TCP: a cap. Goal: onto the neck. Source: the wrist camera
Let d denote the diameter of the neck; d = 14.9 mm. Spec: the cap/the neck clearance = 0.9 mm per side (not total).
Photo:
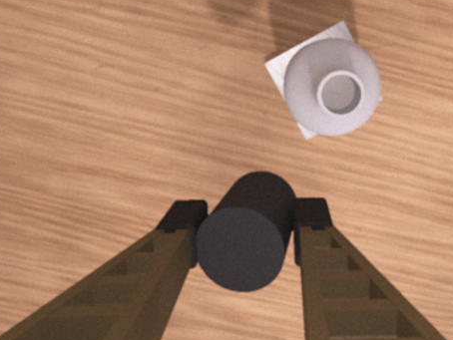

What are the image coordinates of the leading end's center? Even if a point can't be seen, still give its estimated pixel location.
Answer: (262, 204)
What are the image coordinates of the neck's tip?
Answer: (341, 94)
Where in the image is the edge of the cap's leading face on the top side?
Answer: (261, 170)
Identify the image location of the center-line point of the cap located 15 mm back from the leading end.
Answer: (251, 226)
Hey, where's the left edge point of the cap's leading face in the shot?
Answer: (227, 203)
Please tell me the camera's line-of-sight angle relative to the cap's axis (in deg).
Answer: 24
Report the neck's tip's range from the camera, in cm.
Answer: 12.8 cm
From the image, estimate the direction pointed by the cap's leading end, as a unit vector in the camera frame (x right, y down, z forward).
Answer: [0.12, -0.20, 0.97]
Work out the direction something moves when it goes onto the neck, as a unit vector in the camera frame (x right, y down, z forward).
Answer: [-0.01, -0.19, 0.98]
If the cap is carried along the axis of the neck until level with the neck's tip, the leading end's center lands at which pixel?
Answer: (264, 191)
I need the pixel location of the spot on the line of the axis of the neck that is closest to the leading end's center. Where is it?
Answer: (346, 98)
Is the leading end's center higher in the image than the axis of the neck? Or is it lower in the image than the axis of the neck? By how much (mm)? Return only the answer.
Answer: 31 mm lower
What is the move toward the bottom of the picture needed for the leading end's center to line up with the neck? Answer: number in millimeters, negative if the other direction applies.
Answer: -31
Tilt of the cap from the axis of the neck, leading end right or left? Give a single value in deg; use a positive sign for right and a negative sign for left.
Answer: 8
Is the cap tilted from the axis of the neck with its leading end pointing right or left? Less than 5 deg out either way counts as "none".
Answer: right
